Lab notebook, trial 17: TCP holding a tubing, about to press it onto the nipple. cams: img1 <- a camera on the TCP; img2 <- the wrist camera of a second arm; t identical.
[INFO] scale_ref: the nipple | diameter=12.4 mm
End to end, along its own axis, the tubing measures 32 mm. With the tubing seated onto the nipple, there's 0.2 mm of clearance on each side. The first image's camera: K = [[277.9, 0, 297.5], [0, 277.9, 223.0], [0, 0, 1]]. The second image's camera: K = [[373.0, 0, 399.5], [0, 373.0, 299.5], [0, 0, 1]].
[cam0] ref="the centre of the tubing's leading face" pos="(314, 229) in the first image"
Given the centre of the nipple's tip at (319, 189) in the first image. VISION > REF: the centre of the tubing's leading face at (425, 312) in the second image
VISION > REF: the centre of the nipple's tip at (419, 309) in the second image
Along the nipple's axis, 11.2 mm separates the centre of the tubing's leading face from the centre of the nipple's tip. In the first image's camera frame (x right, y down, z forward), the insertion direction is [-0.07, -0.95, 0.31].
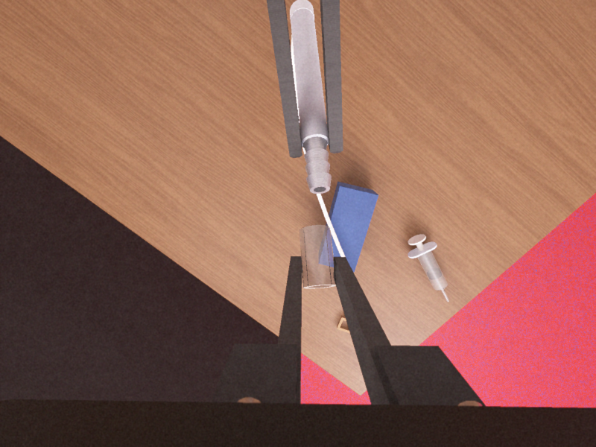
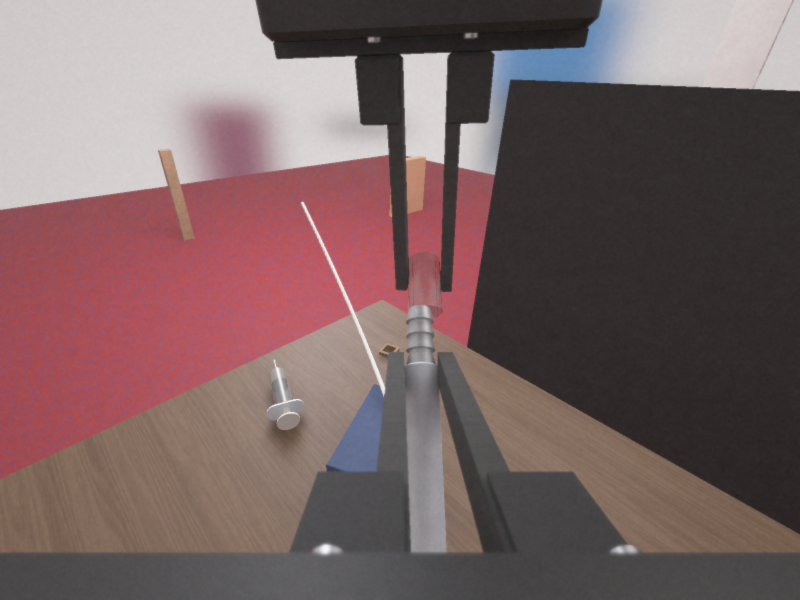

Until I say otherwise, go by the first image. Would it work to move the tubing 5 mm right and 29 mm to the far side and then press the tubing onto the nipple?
No. That move goes the wrong way. Shift the tubing 5 mm right and 29 mm to the near side. Then slide it straight on.

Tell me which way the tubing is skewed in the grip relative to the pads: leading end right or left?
left
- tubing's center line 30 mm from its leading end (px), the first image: (319, 282)
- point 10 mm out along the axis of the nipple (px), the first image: (321, 208)
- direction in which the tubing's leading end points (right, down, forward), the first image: [-0.07, -0.95, 0.31]
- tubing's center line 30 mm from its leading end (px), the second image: (423, 263)
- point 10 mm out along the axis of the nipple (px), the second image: (419, 289)
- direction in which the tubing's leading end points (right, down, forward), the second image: [0.00, 0.90, -0.43]
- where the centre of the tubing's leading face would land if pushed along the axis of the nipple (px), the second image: (426, 332)
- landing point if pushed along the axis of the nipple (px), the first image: (313, 211)
